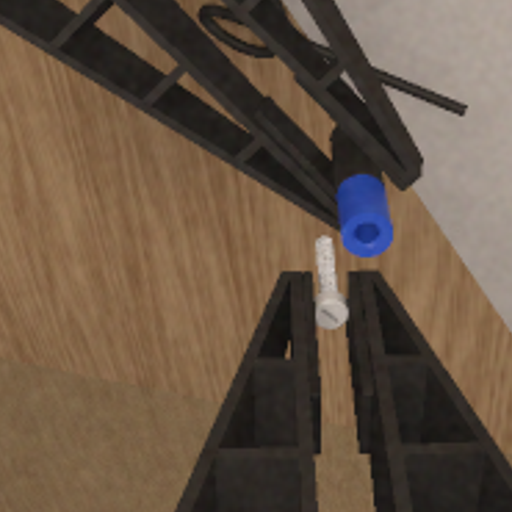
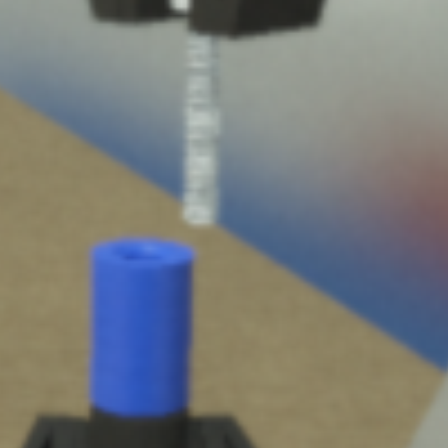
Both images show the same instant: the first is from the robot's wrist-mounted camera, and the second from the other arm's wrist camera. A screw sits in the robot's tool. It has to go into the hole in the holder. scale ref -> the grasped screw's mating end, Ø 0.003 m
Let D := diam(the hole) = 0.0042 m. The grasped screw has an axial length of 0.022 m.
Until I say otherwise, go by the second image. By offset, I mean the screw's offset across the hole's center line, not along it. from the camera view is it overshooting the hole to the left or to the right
to the right

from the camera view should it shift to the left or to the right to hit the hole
to the left

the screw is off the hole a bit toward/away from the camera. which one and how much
toward, 6 mm

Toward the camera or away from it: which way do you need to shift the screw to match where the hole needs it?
Away

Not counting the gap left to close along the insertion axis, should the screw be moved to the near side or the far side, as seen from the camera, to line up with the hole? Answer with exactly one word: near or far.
far
